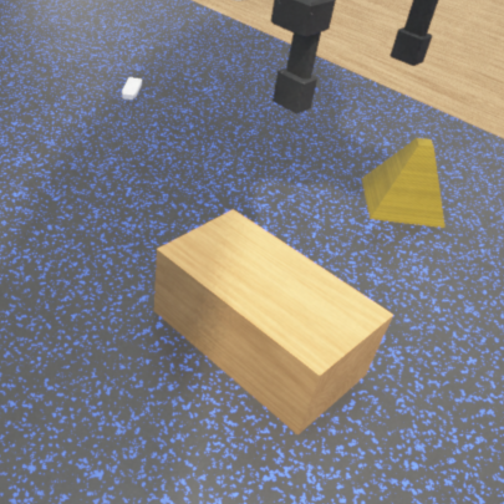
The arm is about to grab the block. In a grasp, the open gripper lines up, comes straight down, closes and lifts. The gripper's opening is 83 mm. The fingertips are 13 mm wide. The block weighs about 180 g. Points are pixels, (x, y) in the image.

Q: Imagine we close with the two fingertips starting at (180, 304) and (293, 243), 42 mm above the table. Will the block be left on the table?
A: No
